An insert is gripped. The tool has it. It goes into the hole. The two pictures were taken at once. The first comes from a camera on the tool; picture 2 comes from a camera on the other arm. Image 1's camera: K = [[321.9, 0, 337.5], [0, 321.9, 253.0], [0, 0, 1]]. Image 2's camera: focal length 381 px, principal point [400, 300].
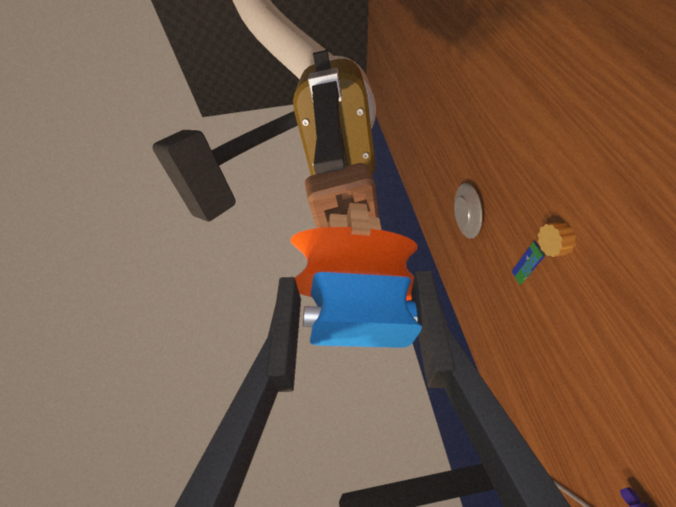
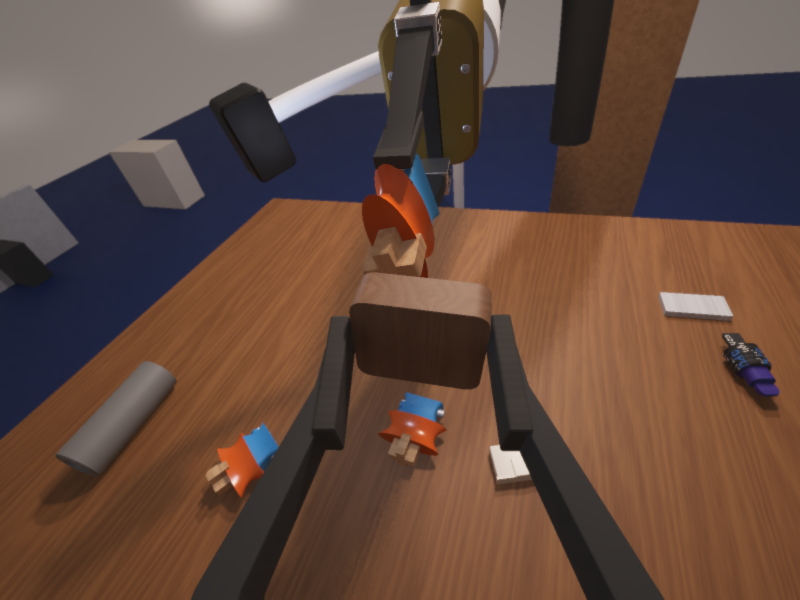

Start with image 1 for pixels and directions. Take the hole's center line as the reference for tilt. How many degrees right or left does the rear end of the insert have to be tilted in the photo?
8.2° right.
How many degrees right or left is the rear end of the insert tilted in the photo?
8.2° left.
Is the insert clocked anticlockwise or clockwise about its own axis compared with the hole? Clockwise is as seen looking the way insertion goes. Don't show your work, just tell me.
clockwise
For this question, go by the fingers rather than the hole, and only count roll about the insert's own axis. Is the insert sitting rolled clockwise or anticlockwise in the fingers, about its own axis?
clockwise
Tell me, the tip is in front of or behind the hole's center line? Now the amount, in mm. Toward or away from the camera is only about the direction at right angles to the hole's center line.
in front, 10.9 mm
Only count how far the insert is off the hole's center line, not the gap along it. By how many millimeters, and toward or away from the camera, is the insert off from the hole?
10.9 mm toward the camera.
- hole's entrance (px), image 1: [347, 210]
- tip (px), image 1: [353, 221]
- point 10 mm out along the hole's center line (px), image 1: [351, 223]
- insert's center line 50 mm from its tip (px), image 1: [363, 321]
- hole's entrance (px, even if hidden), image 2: [409, 313]
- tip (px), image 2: [390, 274]
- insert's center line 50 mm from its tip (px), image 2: [411, 196]
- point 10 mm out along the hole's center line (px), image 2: [414, 294]
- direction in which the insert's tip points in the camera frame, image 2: [-0.18, 0.76, -0.62]
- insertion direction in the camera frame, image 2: [-0.19, 0.66, -0.72]
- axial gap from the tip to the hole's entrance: 19.9 mm
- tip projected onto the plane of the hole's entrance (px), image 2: [378, 309]
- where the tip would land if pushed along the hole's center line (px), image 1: [344, 194]
